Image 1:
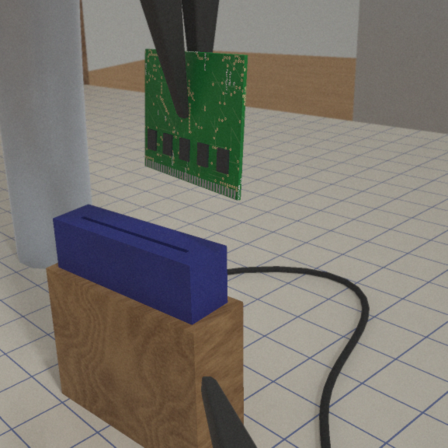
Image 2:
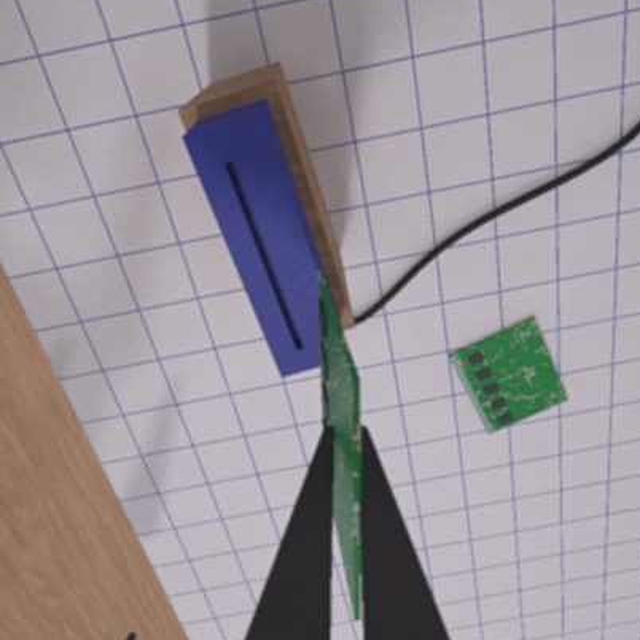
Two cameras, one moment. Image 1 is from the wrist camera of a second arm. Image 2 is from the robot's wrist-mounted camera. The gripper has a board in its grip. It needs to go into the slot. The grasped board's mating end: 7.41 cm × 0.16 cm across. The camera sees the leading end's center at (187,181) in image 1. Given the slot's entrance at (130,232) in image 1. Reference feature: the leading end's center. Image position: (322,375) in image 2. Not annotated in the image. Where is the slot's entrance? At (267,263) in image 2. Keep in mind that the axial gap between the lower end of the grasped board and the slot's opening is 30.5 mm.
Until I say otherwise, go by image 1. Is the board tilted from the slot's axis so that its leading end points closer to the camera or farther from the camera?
Closer

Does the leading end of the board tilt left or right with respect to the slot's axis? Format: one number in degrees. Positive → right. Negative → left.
-4

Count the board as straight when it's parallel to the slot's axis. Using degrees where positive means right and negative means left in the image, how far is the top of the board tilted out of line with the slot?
4°

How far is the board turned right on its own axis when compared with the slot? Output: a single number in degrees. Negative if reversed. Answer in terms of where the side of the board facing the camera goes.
-16

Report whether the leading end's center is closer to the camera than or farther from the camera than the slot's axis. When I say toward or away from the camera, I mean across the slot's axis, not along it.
Closer

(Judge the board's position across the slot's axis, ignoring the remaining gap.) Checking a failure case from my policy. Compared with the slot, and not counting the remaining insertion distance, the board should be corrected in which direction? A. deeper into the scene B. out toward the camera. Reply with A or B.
A

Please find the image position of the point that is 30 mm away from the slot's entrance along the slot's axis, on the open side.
(126,176)

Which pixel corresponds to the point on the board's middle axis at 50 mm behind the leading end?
(190,71)

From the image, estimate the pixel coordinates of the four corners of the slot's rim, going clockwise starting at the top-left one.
(80,217), (84,216), (188,250), (184,252)

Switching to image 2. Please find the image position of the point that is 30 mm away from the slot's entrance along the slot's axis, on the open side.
(263,302)

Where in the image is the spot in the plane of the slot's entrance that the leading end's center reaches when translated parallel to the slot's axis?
(318,328)

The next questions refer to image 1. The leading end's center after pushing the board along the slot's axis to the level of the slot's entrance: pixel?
(189,241)
